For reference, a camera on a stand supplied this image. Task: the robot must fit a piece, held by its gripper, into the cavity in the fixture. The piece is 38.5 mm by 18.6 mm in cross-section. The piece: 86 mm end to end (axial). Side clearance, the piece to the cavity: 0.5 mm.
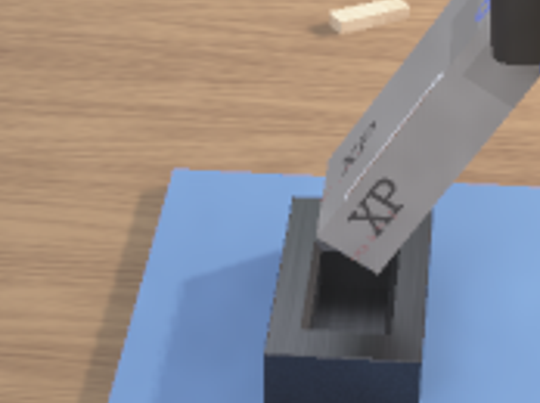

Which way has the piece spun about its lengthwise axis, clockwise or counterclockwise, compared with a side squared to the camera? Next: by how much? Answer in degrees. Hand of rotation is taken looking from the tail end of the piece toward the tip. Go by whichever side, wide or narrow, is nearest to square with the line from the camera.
15° counterclockwise

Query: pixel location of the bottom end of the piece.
(352, 216)

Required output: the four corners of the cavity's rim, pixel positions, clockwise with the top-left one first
(321, 244), (392, 247), (384, 329), (308, 325)

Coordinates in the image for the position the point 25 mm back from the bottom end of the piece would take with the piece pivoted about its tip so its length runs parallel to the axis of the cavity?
(354, 129)

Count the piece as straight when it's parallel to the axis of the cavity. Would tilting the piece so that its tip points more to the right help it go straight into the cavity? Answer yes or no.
yes

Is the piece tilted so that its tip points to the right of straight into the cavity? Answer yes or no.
no

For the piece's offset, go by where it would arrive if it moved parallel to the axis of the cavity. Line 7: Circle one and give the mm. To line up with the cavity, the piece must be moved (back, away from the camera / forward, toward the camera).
Back, away from the camera, 6.0 mm

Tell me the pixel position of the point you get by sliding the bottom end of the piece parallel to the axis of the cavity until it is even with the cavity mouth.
(349, 298)

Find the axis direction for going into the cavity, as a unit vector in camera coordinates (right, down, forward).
[0.01, 0.79, 0.61]

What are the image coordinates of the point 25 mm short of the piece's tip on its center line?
(407, 145)

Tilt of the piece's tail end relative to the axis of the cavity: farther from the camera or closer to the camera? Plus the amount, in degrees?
1° closer

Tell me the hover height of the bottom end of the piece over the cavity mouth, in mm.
25.2
